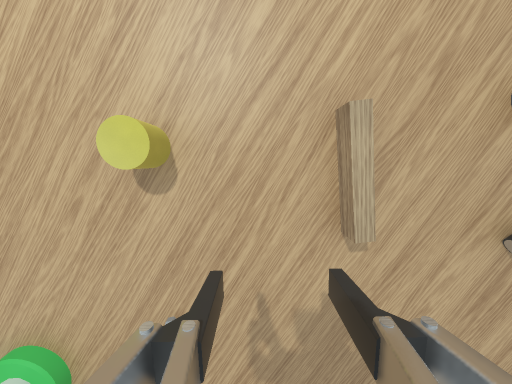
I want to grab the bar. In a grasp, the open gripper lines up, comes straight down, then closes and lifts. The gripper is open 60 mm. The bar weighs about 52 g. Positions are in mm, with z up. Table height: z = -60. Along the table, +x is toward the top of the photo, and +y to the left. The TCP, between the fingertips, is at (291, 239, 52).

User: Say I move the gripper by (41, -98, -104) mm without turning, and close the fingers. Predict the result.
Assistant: It's held firmly, and lifts cleanly.

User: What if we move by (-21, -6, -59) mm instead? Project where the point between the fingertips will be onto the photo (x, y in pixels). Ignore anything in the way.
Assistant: (275, 265)
